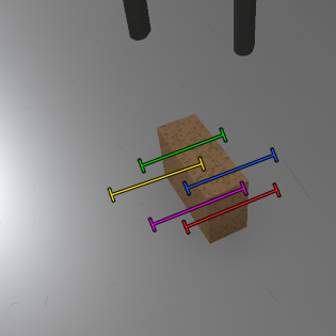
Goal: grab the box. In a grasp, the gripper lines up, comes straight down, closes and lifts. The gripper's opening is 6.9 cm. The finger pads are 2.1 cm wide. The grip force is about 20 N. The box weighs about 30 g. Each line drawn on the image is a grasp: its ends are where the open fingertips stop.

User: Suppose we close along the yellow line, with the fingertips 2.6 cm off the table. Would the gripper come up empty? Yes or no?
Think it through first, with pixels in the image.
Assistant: Open fingertips: (111, 194) and (201, 163)
Way in: a finger hits the box at (211, 146).
Answer: Yes
